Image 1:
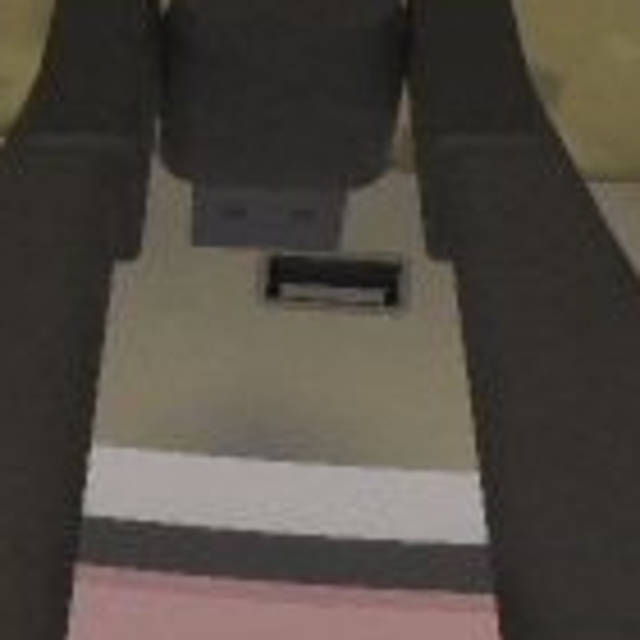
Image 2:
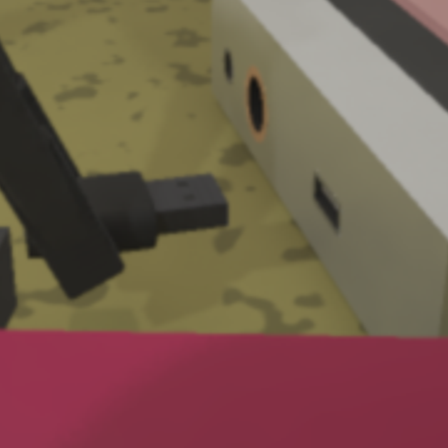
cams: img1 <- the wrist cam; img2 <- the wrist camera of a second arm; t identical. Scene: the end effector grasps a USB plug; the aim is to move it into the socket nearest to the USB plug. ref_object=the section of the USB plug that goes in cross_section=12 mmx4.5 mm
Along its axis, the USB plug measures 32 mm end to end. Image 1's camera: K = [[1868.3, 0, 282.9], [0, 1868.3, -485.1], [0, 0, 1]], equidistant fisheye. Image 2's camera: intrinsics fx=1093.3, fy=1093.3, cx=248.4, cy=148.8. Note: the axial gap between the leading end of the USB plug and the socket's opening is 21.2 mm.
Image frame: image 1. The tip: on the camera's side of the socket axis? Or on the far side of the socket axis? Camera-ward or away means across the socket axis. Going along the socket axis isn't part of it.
Camera's side

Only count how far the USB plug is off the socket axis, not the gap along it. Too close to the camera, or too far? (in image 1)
Too close.

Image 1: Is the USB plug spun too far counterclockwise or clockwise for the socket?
Counterclockwise

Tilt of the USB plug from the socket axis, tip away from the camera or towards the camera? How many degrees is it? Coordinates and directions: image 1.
1° towards

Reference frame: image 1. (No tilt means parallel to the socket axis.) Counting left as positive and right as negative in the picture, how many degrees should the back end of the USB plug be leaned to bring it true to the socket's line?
2°

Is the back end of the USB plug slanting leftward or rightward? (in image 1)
It slants rightward.

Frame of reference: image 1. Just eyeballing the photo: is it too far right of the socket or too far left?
It's too far left.

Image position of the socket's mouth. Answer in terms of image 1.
[333, 281]

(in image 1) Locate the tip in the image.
[264, 227]

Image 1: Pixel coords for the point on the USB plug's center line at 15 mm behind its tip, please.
[276, 124]

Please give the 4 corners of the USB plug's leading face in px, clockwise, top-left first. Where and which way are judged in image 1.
[191, 201], [338, 206], [339, 253], [189, 248]

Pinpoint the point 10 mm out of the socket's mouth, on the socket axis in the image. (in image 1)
[339, 227]

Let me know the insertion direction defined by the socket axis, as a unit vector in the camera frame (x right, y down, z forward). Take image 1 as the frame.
[-0.03, 0.79, 0.62]

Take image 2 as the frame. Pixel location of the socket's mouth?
[326, 202]

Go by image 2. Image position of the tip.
[220, 198]

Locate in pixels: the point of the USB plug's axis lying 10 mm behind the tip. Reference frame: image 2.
[160, 206]

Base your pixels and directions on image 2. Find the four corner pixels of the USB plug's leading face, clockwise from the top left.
[212, 172], [228, 201], [229, 227], [212, 196]

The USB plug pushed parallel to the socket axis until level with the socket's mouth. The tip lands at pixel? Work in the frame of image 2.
[341, 184]

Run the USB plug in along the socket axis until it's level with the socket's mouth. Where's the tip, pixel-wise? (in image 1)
[258, 342]

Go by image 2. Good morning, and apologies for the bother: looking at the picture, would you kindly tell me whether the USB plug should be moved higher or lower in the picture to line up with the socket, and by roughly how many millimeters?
Lower, by 2.8 mm

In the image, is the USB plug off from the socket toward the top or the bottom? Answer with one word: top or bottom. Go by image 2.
top
